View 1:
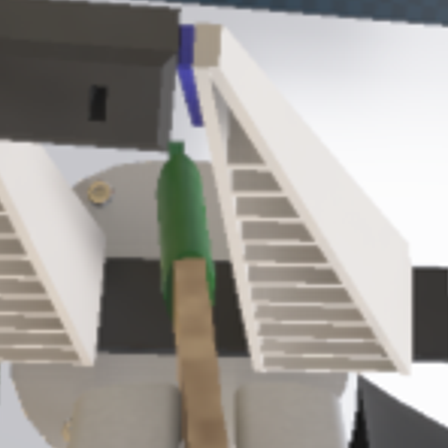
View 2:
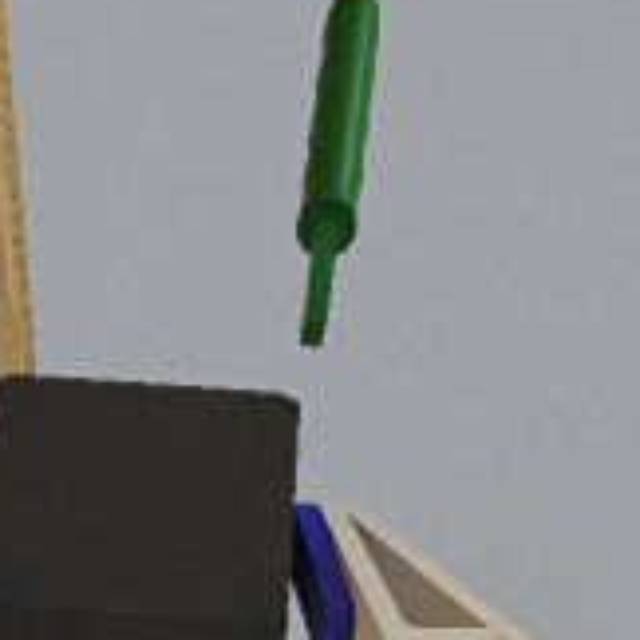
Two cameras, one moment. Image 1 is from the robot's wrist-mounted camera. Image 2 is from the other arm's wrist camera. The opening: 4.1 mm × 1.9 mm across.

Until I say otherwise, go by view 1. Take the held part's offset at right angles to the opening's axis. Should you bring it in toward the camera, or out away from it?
In toward the camera

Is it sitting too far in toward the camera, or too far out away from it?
Too far out away from it

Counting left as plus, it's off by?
-9.1 mm

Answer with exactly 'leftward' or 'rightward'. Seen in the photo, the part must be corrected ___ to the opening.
leftward

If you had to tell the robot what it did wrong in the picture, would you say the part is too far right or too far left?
I'd say it's too far right.

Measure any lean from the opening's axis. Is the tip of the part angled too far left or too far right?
Too far left
